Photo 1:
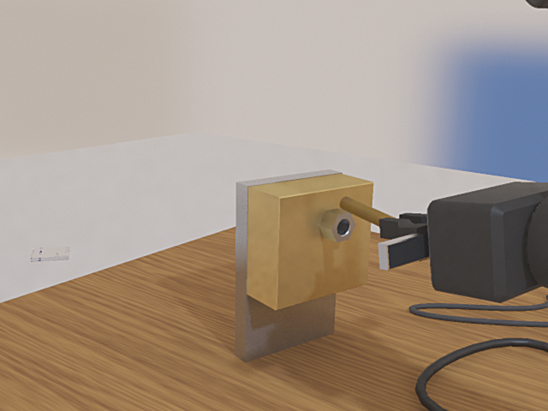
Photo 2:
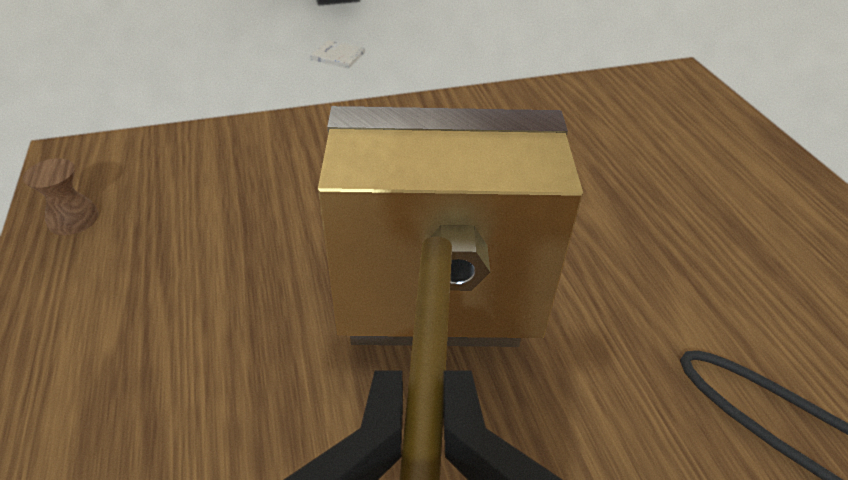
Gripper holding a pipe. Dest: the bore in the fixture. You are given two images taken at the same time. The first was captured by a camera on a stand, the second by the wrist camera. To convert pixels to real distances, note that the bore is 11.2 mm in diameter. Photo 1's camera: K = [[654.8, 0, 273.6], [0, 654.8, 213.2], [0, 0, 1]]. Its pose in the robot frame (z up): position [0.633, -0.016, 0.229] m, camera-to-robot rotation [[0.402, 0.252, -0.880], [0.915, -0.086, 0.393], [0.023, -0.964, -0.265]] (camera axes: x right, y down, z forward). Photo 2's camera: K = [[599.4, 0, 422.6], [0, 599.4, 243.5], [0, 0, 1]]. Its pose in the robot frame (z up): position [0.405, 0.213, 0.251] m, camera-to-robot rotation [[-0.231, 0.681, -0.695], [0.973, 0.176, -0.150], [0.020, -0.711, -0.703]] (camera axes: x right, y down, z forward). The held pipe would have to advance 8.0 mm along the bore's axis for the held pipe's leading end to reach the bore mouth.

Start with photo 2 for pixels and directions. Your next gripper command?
Swing the pipe's tail end 4° right and 4° towards the camera, pivoting on its tip. Shift the pipe 6.0 mm right and 20.1 mm away from the camera. Then guide it straight in.
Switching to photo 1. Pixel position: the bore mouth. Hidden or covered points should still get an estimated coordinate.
(343, 227)
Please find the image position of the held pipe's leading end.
(345, 203)
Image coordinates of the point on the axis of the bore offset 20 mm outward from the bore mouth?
(365, 235)
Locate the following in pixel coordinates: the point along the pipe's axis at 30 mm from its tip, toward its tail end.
(376, 217)
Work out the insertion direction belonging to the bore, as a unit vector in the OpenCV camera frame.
[-0.60, -0.23, 0.77]
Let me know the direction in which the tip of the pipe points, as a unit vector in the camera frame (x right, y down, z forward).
[-0.54, -0.30, 0.78]
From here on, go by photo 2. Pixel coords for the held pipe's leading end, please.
(436, 246)
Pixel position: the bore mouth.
(457, 271)
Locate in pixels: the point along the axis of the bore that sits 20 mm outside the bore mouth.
(459, 319)
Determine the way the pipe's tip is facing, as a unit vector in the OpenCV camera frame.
[0.07, -0.75, 0.66]
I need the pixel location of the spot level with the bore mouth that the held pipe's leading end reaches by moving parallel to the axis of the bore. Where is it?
(436, 228)
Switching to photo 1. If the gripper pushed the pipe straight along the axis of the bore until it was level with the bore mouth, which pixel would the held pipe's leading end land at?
(336, 200)
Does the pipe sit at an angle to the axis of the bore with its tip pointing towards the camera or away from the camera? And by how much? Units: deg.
Away, 2°
